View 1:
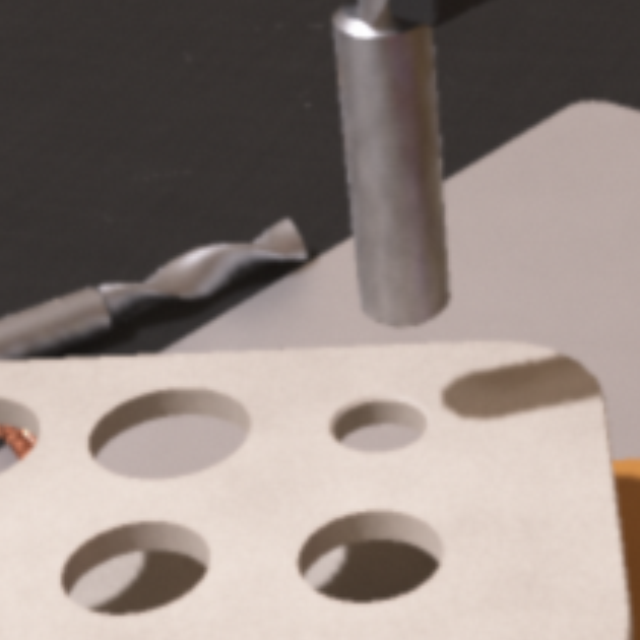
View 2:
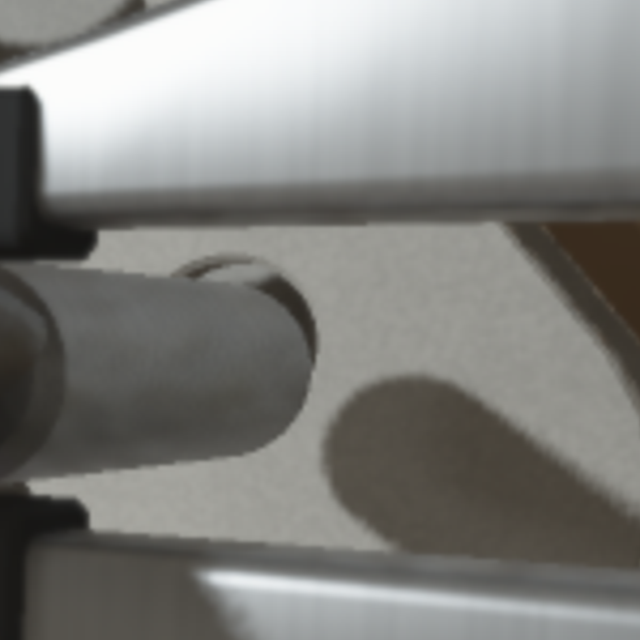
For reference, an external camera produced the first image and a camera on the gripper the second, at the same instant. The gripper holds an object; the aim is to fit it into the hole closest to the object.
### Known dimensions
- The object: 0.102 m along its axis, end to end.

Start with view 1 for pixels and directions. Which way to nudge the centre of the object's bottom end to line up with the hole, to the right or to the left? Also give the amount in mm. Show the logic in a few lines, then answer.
Leading end at x=405, y=307, hole at x=380, y=422
Gap along the axis ≈ 17.6 mm
Pushed straight in, it lands at x=412, y=412
Its miss has a component of 32.4 px to the right
Scale that way ≈ 7.01 px/mm
Offset = 32.4 / 7.01 = 4.6 mm
=> Left, 4.6 mm
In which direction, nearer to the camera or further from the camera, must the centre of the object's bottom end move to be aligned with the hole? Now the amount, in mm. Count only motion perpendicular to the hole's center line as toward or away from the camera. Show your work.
View 1: leading end at x=405, y=307, hole at x=380, y=422
View 2: leading end at x=223, y=369, hole at x=227, y=343
Let g be the gap along the axis, d the offset away from view 1's camera, and s the offset to the right in view 1
s ≈ 4.6 mm
In view 1 it looks 15.7 mm out along the axis: 0.83 g + 0.56 d - 0.01 s = 15.7
In view 2 it looks 0.1 mm out along the axis: 0.26 g - 0.7 d - 0.66 s = 0.1
Solving: g = 17.6 mm, d = 2.1 mm
=> Nearer, 2.1 mm
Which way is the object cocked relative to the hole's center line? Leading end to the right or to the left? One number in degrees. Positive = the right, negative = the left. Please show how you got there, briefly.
Leading end at x=405, y=307
30 mm back along its center line: x=390, y=117
If it were straight, that would be at x=393, y=113
The difference has a component of 4.0 px to the left
At about 7.56 px/mm, that's 4.0 / 7.56 = 0.5 mm
Its back end leans asin(0.5 / 30) = 1° that way, so its leading end points to the right
=> +1
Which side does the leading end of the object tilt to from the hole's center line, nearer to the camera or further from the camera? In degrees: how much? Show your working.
If it were straight, the object would be seen about 59° from end-on
It's seen about 57° from end-on
Its back end leans 59 - 57 = 2° nearer to the camera, so its leading end points further from the camera
=> Further, 2°
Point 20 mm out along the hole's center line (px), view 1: x=371, y=301
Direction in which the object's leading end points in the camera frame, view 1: [0.02, 0.89, 0.46]
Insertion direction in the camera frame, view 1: [0.01, 0.91, 0.42]
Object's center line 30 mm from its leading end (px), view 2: x=59, y=371
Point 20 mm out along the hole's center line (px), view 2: x=149, y=338
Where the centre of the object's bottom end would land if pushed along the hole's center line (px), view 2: x=286, y=371
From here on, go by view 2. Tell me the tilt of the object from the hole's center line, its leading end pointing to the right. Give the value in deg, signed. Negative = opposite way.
+2
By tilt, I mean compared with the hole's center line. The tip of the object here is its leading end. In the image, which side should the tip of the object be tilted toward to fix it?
Left
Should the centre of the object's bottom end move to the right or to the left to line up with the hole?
Left
